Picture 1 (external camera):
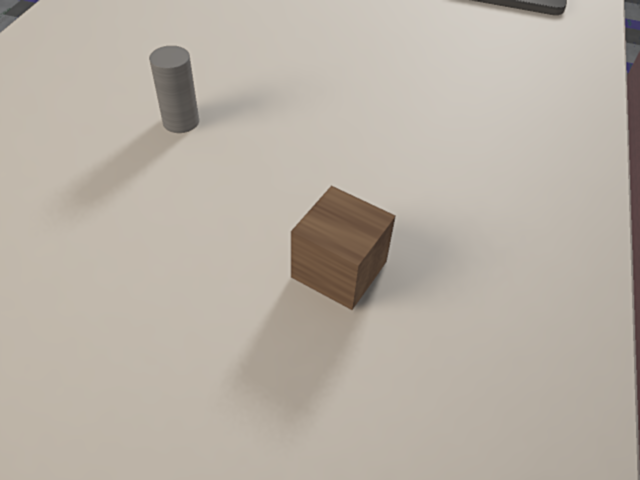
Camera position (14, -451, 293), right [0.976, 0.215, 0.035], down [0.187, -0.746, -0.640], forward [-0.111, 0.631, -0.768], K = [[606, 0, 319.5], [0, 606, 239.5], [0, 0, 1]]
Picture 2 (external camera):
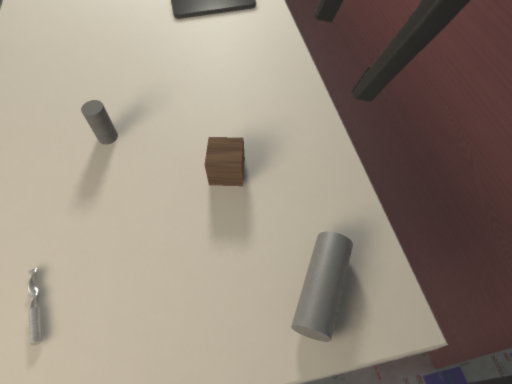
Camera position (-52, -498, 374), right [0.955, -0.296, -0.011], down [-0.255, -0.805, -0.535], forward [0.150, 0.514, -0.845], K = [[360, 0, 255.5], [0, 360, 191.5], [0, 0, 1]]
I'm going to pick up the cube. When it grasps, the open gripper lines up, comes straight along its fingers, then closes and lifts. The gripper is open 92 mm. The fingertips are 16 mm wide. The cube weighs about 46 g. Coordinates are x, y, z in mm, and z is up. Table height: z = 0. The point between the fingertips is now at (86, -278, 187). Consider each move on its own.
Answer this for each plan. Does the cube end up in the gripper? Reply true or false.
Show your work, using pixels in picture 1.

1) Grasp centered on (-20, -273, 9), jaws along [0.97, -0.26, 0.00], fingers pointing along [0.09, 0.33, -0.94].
Open fingertips: (239, 283) and (387, 351)
Their height above the table: 9 mm
Way in: clear.
Between the pads: nothing. They close 13 mm to the side of it.
Answer: false

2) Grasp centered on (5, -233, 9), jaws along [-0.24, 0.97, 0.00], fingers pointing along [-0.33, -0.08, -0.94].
Open fingertips: (361, 211) and (373, 337)
Their height above the table: 9 mm
Way in: clear.
The fingers overlap it by 36 mm from their tips.
They meet a corner or a slope.
That's too steep for friction to hold.
Answer: false

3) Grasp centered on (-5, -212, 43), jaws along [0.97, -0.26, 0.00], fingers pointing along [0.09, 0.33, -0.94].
Open fingertips: (291, 173) and (438, 231)
Their height above the table: 43 mm
Way in: clear.
The fingers overlap it by 2 mm from their tips.
Width at the pads: 42 mm
Once gripped, the pads press on it about 10° from head-on.
Weight: about 46 g
Center of mass: (341, 247)
The pads can hold that.
Answer: true

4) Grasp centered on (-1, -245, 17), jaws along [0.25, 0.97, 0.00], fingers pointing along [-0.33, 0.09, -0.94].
Open fingertips: (317, 337) and (386, 221)
Their height above the table: 17 mm
Way in: clear.
The fingers overlap it by 26 mm from their tips.
Width at the pads: 44 mm
Once gripped, the pads press on it head-on.
Weight: about 46 g
Center of mass: (341, 247)
The pads can hold that.
Answer: true

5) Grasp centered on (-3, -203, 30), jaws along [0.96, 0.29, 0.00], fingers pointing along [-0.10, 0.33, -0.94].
Open fingertips: (288, 207) and (441, 203)
Their height above the table: 30 mm
Way in: clear.
The fingers overlap it by 16 mm from their tips.
They meet a corner or a slope.
That's too steep for friction to hold.
Answer: false
